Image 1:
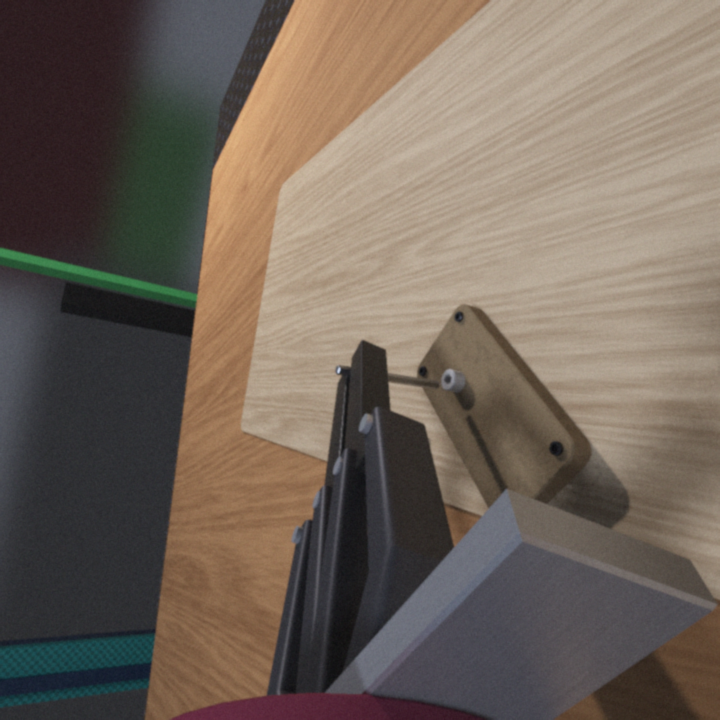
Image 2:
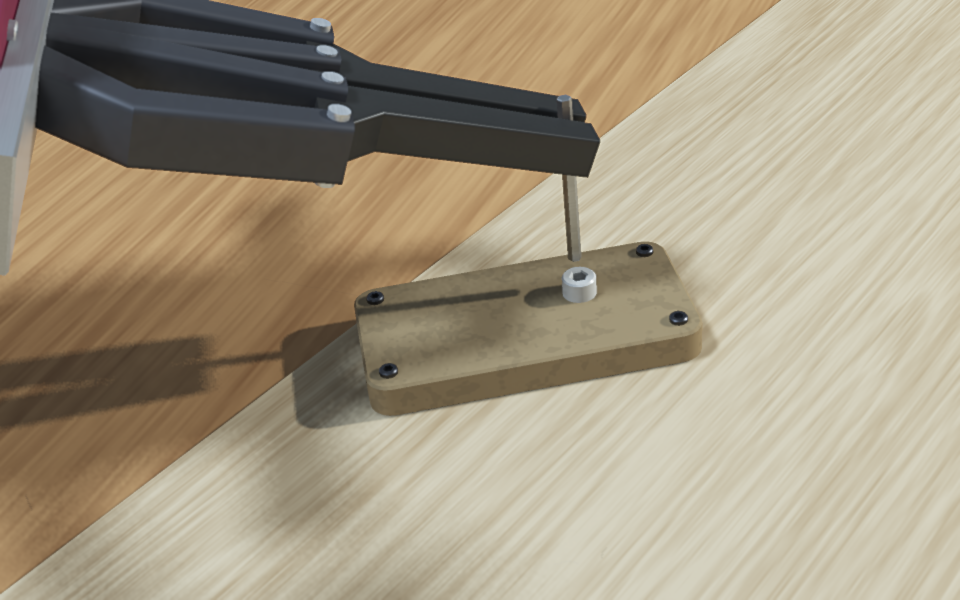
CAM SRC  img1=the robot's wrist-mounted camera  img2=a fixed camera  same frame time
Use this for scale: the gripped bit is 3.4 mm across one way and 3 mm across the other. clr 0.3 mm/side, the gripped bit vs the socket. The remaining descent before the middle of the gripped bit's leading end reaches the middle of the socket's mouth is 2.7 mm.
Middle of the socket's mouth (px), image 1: (447, 379)
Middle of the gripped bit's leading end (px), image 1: (437, 385)
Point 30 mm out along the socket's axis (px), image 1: (381, 366)
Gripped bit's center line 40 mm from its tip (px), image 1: (344, 370)
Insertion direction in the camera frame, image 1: [0.86, 0.17, 0.49]
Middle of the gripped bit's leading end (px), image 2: (574, 258)
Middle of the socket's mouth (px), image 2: (578, 275)
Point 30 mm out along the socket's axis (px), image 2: (572, 168)
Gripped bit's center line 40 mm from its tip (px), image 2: (564, 109)
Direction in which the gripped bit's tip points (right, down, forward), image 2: [0.10, 0.82, 0.57]
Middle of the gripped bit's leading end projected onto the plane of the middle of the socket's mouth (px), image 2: (575, 267)
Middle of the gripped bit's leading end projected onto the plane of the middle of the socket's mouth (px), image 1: (442, 386)

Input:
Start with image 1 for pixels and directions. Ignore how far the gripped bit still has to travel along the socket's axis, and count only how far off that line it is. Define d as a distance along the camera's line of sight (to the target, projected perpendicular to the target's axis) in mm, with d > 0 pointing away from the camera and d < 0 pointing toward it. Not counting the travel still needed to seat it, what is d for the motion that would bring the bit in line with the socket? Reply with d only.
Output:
-2.0

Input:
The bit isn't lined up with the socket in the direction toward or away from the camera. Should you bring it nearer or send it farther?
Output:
Nearer

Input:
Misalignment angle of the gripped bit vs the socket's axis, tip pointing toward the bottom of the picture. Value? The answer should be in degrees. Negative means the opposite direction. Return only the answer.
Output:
-2

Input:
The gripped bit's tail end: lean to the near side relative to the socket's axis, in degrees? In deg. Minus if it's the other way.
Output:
-1

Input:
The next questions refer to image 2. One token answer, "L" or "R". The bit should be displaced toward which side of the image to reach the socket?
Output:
R
